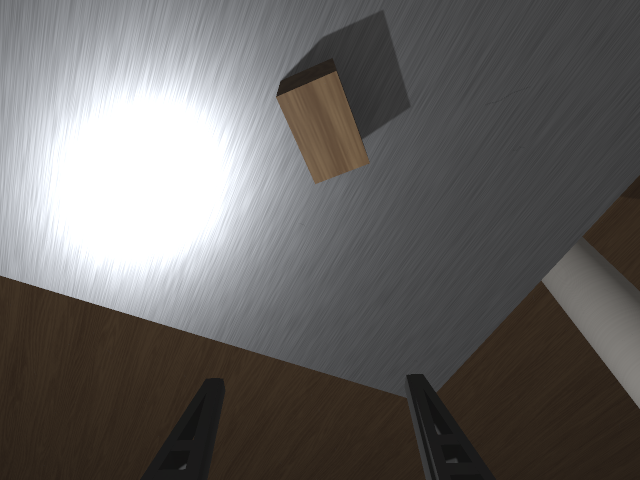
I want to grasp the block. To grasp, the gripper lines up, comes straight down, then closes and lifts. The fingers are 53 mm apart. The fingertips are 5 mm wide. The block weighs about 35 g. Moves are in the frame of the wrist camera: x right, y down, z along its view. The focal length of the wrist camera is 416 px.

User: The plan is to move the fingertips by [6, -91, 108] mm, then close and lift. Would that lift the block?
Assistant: Yes
